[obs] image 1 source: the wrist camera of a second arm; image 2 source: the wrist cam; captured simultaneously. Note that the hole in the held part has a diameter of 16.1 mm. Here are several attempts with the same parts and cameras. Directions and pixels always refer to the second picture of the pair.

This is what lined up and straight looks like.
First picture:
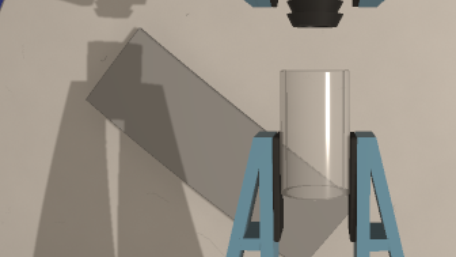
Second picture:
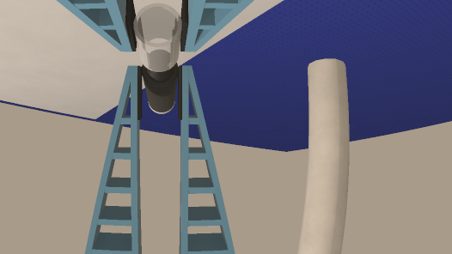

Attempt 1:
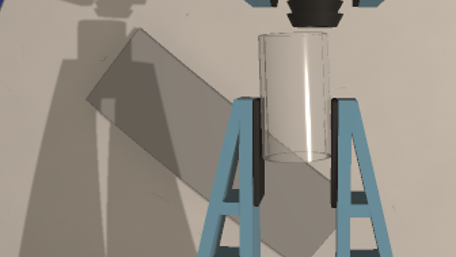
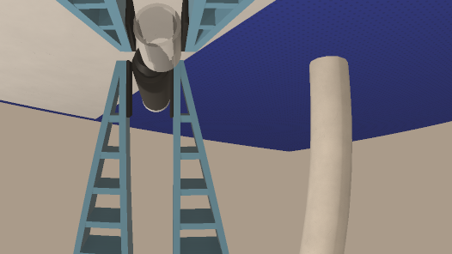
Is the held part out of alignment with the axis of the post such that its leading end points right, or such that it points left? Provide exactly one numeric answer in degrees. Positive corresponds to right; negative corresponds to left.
2
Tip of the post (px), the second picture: (149, 55)

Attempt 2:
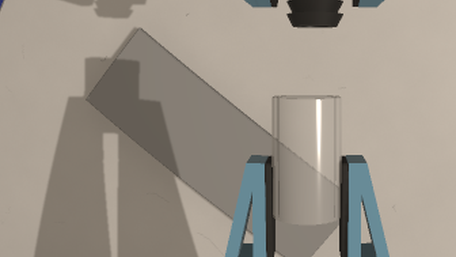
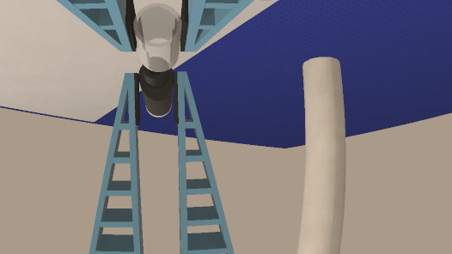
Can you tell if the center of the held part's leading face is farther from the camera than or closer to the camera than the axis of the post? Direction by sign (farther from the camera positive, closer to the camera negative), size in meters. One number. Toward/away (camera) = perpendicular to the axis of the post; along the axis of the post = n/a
0.001
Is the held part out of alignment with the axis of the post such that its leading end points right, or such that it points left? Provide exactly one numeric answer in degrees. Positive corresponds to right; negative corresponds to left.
0
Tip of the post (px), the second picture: (155, 68)

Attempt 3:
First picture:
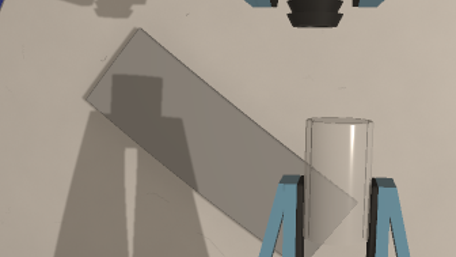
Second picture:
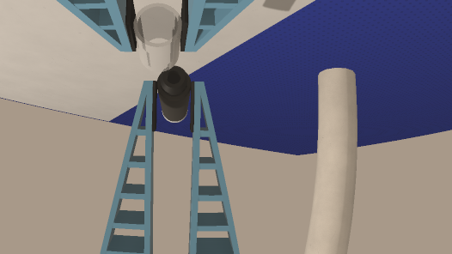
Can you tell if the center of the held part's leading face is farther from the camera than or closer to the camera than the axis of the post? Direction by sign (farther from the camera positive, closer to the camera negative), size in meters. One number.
0.005
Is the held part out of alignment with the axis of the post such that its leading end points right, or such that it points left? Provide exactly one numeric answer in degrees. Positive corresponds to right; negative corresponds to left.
-2
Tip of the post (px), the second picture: (173, 77)

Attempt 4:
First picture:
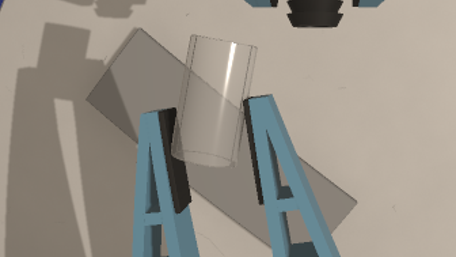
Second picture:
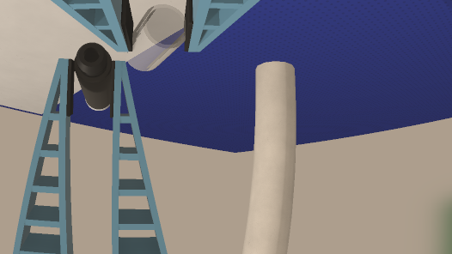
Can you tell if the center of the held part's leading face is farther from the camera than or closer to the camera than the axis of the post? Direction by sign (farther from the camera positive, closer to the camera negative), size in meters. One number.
0.001
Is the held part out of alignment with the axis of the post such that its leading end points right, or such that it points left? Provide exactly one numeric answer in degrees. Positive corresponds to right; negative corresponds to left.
-11
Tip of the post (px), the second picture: (91, 54)
